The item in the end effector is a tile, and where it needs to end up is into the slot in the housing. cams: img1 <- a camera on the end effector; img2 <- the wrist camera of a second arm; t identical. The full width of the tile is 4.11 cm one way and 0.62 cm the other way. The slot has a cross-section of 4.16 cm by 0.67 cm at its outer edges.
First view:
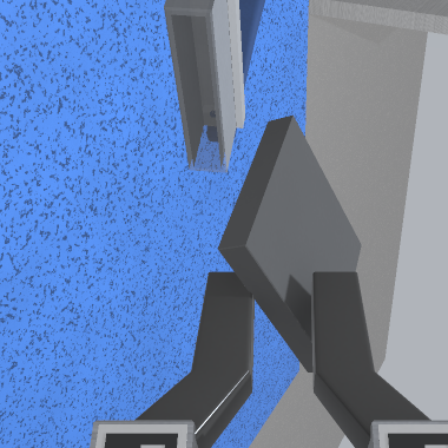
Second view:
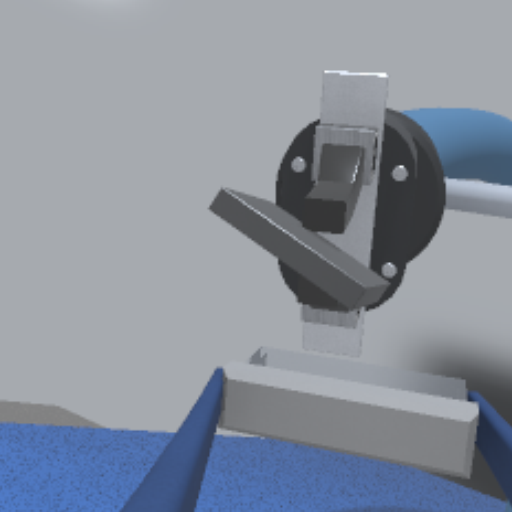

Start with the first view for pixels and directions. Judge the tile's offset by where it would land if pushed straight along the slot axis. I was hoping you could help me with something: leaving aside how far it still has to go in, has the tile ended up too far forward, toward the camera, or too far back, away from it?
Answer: back
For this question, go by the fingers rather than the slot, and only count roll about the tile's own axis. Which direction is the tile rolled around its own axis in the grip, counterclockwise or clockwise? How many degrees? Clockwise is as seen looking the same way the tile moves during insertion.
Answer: counterclockwise, 26°
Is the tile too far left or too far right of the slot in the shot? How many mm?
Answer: Right, 29.6 mm
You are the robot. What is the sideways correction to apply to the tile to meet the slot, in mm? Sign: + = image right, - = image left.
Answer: -29.6 mm
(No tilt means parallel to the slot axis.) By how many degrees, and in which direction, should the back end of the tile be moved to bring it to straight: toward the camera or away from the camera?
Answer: 3°, away from the camera
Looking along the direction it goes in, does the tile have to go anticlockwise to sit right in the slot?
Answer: No
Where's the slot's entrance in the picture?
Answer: (198, 101)
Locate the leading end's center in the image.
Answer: (318, 187)
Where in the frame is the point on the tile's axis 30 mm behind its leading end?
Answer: (289, 285)
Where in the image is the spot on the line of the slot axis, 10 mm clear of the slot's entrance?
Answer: (190, 133)
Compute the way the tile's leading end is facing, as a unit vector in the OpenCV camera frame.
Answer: [0.23, -0.76, 0.60]
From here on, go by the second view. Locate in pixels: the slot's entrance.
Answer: (357, 382)
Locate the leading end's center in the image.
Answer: (284, 246)
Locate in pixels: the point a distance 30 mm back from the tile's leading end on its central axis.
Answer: (316, 249)
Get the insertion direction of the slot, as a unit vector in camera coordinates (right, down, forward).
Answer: [-0.27, 0.12, -0.96]
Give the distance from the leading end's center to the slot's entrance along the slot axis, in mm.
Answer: 3.9 mm
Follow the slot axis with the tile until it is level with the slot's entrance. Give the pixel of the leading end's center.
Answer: (279, 248)
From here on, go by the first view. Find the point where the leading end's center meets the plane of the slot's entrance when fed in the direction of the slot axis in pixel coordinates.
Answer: (319, 174)
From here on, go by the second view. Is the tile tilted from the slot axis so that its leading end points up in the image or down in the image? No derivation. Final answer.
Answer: up
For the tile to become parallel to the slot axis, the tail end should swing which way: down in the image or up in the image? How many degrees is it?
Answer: up, 8°
